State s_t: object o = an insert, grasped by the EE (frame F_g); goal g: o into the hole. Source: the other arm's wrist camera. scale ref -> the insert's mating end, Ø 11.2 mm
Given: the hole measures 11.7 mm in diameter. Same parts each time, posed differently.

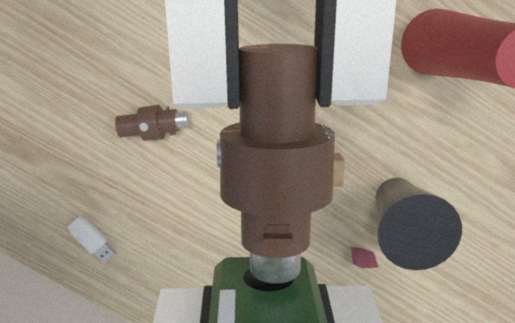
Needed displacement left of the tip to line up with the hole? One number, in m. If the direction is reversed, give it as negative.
0.0015
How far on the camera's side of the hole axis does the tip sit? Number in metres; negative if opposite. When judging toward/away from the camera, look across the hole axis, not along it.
0.0017
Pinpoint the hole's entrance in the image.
(268, 277)
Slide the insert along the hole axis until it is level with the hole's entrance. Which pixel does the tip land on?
(275, 281)

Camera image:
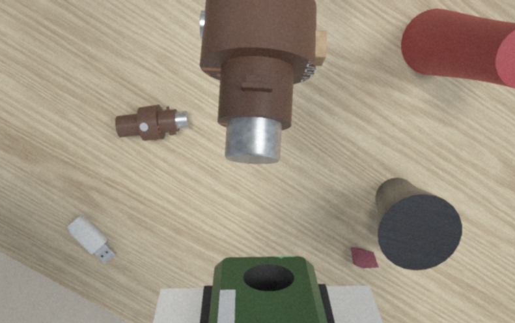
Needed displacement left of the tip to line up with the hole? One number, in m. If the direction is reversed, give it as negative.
-0.0033
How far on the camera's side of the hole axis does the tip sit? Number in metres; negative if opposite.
0.0037
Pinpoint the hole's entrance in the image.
(268, 277)
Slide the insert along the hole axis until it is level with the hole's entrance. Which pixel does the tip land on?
(253, 286)

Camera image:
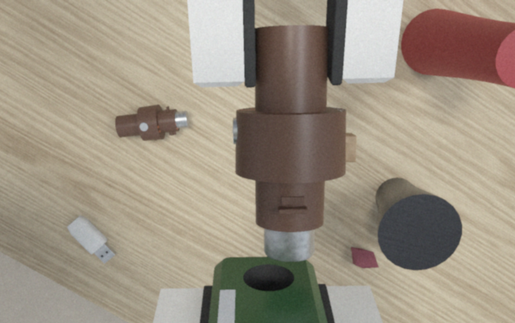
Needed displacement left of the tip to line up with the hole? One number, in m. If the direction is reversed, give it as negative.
0.0046
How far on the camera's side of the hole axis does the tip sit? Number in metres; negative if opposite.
-0.0004
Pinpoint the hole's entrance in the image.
(268, 277)
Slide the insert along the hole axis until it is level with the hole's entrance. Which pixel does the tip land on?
(288, 276)

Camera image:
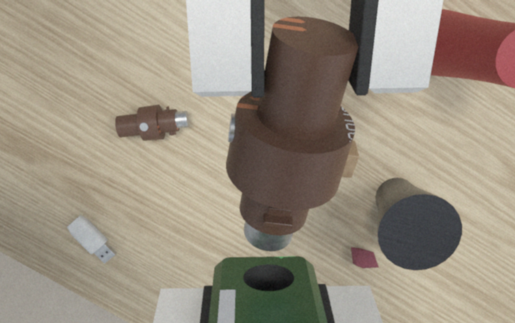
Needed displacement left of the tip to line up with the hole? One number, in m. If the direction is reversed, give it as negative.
-0.0003
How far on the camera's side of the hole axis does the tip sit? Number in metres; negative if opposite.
-0.0039
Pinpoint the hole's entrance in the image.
(268, 277)
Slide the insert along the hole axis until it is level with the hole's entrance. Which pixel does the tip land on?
(267, 268)

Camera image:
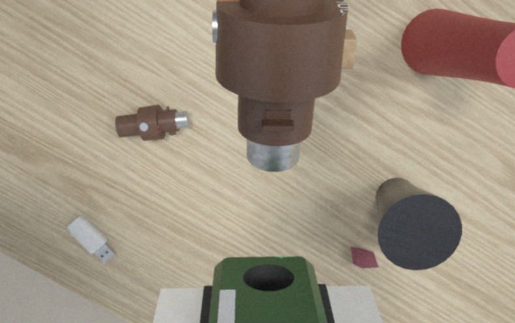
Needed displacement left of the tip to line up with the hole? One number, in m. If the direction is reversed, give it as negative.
0.0009
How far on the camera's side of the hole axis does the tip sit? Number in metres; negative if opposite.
-0.0016
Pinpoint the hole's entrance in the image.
(268, 277)
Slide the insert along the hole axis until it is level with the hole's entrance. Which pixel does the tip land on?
(272, 273)

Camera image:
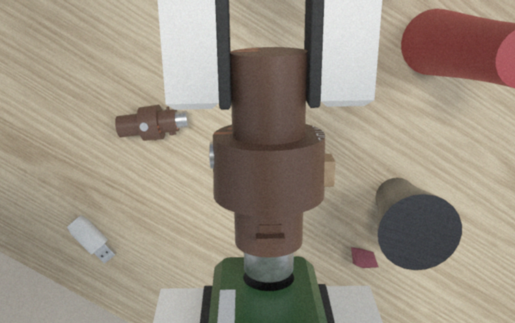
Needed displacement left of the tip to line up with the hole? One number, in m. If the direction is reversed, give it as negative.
0.0000
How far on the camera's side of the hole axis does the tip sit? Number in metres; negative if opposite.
0.0000
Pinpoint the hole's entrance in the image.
(268, 277)
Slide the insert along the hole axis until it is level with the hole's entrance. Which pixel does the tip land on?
(268, 277)

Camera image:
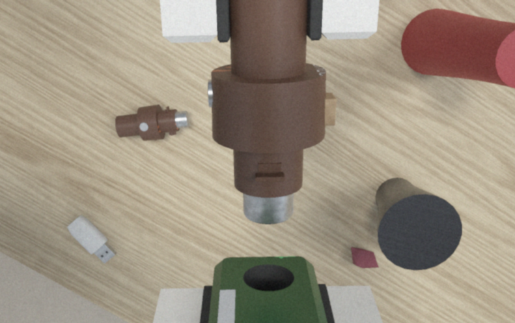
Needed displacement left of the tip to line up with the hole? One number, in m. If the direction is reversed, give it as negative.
-0.0001
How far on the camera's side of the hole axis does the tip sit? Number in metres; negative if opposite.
-0.0040
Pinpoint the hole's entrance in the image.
(268, 277)
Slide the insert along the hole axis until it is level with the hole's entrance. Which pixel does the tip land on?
(268, 268)

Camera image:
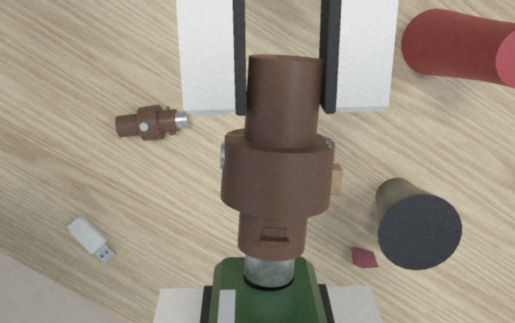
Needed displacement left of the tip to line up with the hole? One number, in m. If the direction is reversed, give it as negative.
0.0000
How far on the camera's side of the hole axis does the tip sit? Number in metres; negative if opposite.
0.0002
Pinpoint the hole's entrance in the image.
(268, 277)
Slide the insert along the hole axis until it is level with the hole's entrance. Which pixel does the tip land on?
(268, 277)
